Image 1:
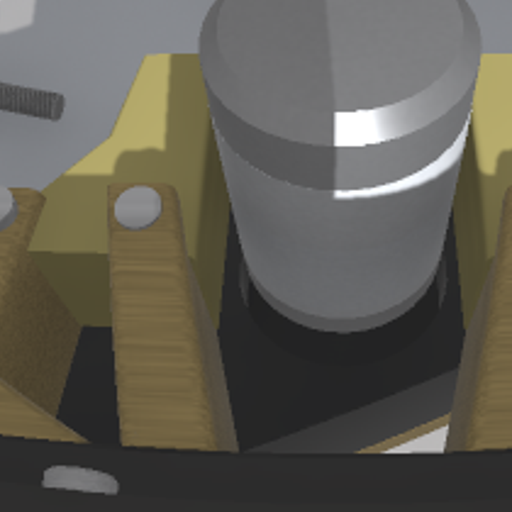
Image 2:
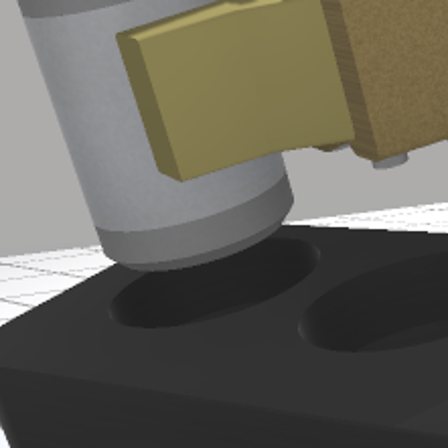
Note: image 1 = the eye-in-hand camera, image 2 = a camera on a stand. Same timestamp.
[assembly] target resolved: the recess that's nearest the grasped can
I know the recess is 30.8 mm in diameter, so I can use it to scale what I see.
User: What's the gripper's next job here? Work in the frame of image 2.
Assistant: It's lined up and straight, so guide it straight in.
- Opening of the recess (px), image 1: [343, 269]
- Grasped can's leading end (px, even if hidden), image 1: [342, 248]
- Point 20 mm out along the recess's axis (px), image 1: [343, 194]
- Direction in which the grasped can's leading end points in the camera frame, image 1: [0.01, 0.58, 0.82]
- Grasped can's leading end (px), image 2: [203, 236]
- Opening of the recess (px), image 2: [214, 280]
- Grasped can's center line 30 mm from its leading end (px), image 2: [136, 22]
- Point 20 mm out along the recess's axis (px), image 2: [172, 144]
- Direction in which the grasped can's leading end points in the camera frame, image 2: [0.21, 0.86, 0.46]
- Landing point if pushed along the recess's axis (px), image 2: [216, 280]
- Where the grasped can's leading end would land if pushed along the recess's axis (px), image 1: [342, 270]
